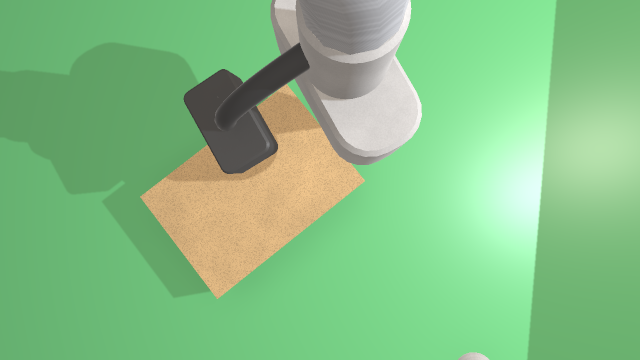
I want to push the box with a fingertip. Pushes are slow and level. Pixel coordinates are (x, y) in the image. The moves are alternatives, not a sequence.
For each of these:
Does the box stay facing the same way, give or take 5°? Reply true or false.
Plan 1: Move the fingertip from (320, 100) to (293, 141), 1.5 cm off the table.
true
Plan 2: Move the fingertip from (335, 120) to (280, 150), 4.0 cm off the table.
false
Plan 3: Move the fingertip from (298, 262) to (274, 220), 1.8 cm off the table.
true
